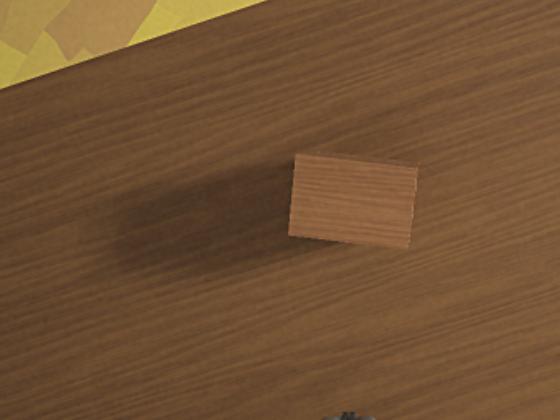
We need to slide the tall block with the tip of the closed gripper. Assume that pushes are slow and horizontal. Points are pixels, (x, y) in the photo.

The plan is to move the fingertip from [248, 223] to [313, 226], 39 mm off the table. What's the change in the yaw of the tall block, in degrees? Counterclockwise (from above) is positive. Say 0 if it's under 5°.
18
